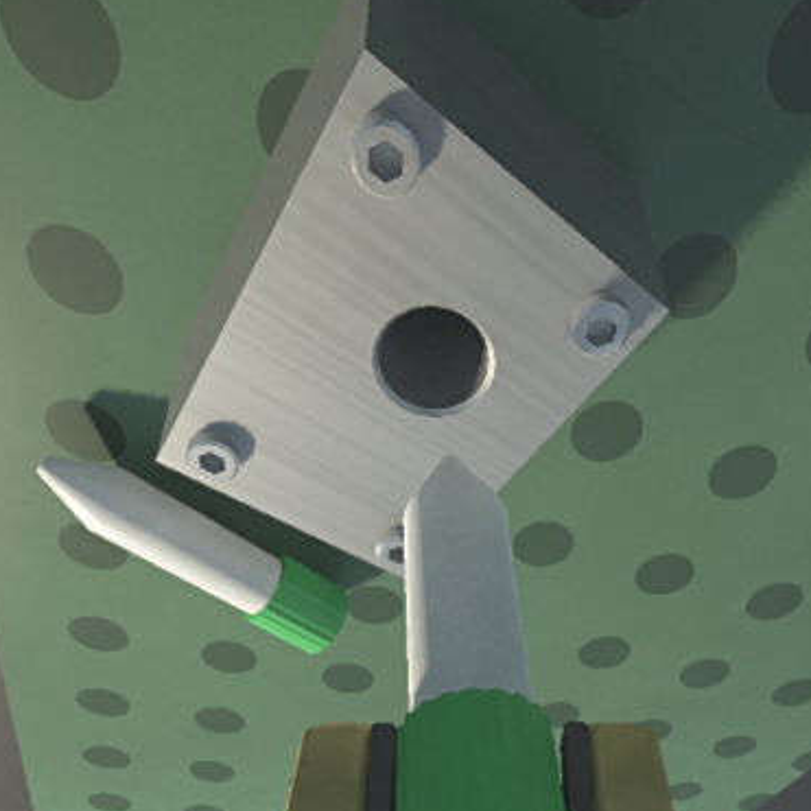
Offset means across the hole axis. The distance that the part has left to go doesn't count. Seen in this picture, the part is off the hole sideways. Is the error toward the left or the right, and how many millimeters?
Toward the right, 1.8 mm

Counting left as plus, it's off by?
-1.8 mm

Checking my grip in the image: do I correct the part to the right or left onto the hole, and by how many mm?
Left, 1.8 mm

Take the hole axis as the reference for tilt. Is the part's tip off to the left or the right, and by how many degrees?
The left, 2.3°

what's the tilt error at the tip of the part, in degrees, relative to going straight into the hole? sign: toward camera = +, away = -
-5.1°

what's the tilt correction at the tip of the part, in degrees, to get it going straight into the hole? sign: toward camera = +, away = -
+5.1°

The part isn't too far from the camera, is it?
Yes, it is.

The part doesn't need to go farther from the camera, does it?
No, it doesn't.

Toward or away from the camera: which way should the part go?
Toward the camera
